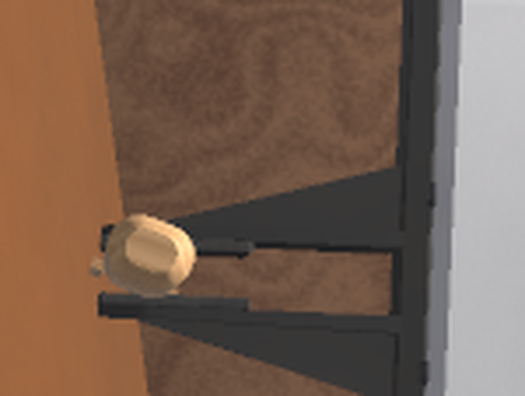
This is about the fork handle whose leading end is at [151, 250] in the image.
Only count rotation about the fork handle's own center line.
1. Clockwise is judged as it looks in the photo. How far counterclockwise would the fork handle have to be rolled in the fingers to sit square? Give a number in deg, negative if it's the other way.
+18
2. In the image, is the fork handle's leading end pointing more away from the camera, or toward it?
toward
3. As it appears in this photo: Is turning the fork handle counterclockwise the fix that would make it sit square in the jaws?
yes
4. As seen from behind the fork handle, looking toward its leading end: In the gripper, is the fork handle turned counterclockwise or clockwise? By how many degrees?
counterclockwise, 18°
